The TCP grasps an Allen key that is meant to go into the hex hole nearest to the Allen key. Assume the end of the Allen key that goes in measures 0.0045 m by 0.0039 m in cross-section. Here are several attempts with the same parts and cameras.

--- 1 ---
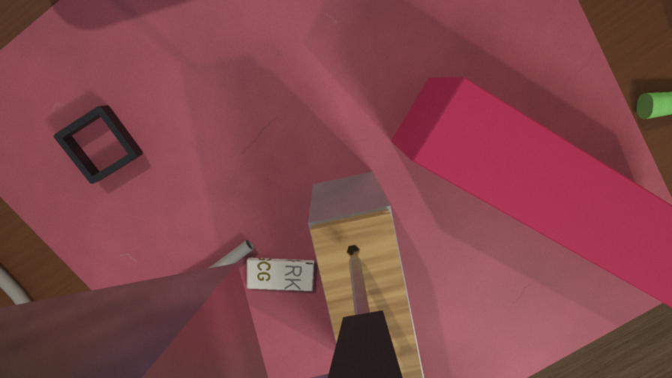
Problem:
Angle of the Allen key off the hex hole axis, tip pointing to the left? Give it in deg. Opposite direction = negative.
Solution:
0
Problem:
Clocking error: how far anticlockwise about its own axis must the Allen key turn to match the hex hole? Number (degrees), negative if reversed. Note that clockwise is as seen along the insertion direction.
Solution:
-3
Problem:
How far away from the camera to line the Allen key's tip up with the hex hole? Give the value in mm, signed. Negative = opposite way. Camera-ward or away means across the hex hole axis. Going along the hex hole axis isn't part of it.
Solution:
-1.5
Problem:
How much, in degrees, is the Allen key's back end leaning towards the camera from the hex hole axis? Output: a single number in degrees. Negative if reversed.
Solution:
-6
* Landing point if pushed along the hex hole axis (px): (353, 254)

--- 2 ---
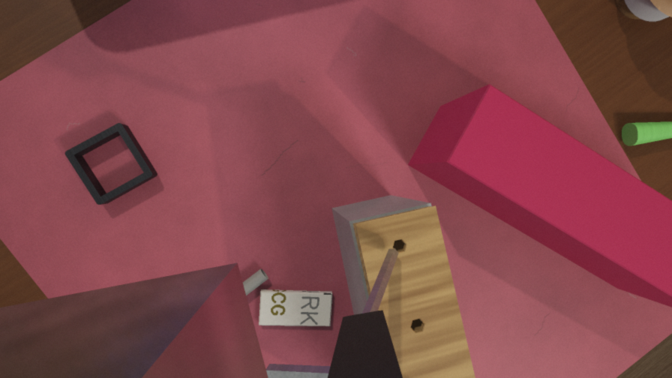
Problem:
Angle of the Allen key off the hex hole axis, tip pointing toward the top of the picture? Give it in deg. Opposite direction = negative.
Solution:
31
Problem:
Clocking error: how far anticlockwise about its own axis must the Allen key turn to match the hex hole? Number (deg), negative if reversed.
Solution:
0
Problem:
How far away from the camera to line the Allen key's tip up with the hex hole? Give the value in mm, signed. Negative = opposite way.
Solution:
2.5
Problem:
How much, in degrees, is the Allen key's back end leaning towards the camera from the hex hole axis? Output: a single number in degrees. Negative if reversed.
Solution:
17
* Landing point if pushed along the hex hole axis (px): (390, 252)

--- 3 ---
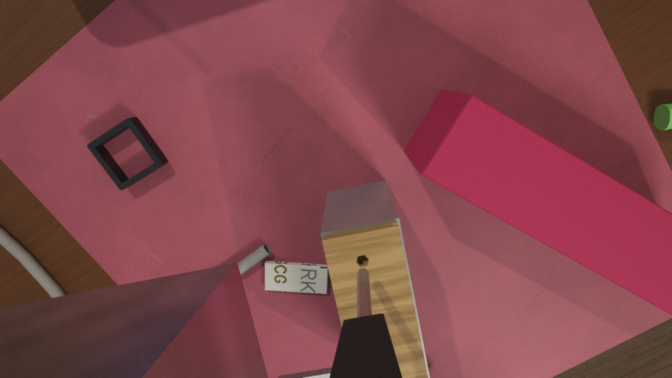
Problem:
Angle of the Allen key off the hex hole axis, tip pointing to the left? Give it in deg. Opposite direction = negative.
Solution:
0
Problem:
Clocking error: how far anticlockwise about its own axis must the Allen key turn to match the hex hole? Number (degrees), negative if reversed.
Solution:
0
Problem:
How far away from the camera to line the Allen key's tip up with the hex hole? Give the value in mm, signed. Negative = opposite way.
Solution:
0.0
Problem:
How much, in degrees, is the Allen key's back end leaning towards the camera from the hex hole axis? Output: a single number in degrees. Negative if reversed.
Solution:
0
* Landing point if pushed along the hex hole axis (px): (362, 261)
